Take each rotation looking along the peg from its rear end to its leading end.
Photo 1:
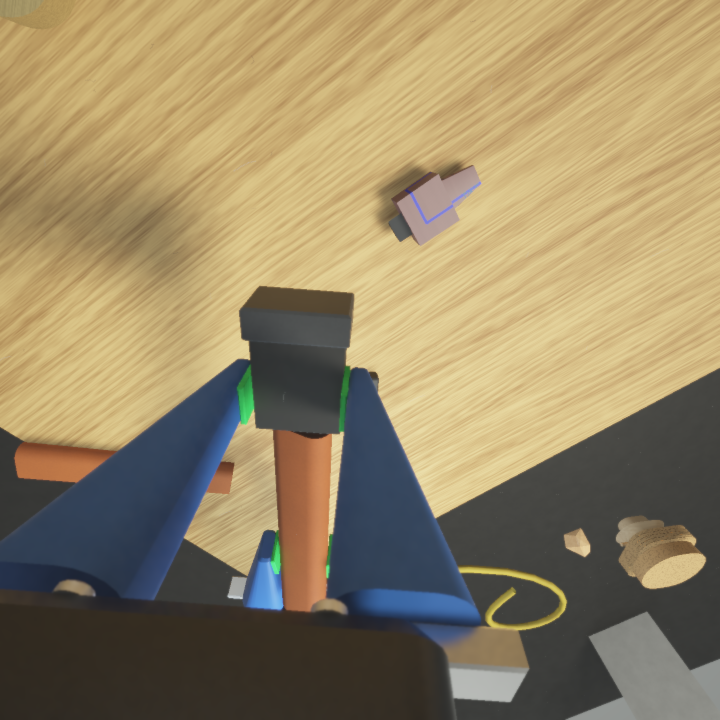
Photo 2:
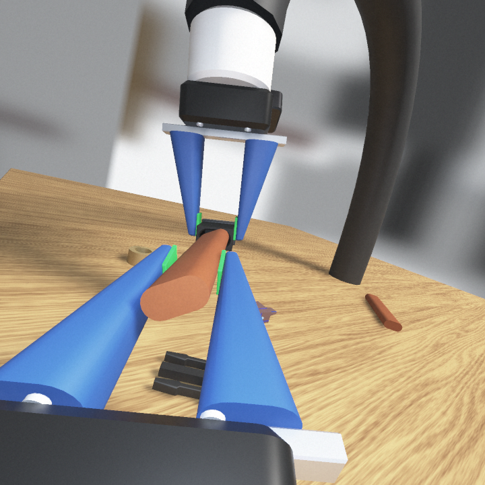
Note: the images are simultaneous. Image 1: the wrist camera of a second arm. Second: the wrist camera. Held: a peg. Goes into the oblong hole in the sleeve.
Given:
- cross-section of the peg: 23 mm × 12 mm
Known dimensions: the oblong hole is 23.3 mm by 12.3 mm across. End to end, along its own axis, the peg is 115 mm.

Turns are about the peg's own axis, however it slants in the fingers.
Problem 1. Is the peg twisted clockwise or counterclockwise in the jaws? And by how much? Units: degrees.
24.6° counterclockwise
